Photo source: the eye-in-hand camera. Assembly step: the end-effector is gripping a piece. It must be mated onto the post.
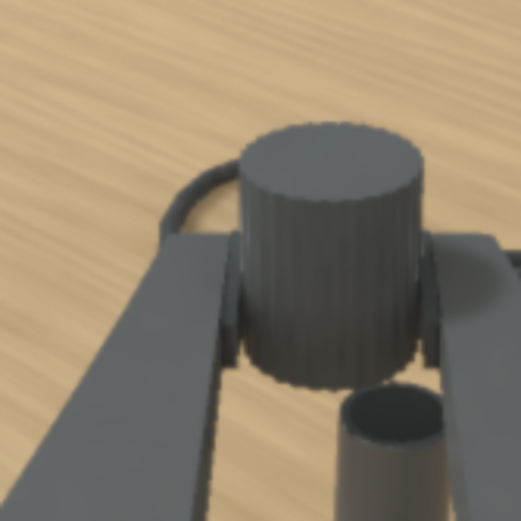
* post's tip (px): (398, 413)
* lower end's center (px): (331, 341)
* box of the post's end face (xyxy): [338, 379, 457, 448]
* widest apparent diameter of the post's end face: 120 px
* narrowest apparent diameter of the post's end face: 68 px
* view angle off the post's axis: 56 degrees

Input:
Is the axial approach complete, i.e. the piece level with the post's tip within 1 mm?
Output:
no
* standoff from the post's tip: 0.68 cm
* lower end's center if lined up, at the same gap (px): (401, 358)
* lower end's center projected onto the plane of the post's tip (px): (328, 396)
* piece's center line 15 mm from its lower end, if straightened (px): (336, 215)

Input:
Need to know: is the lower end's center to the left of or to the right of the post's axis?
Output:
left

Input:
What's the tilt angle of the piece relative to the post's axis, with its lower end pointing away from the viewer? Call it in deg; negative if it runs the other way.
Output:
1

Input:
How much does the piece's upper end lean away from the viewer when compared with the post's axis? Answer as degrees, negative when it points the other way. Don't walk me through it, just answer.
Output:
-1

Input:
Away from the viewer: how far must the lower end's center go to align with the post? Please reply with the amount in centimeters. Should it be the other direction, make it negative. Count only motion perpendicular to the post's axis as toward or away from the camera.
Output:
-0.24

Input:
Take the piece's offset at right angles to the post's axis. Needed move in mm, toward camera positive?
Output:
2.4 mm
